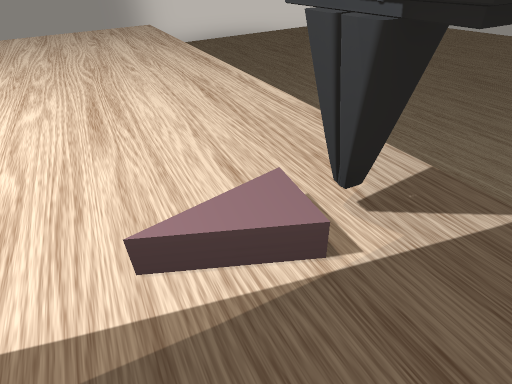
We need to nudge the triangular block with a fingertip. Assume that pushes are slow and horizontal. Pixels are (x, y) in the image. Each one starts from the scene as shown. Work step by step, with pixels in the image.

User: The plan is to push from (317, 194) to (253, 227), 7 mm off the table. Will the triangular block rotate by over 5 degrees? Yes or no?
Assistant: Center of mass: (249, 223)
The line of the push goes through the center of mass.
That leaves almost no lever to turn it.
Answer: No

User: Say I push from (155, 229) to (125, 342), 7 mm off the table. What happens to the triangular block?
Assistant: Center of mass: (249, 223)
Looking along the push, its line passes 51 mm right of the center of mass.
Pushing on the right turns it counterclockwise.
Answer: It slides, and turns counterclockwise by about 30° (seen from above).
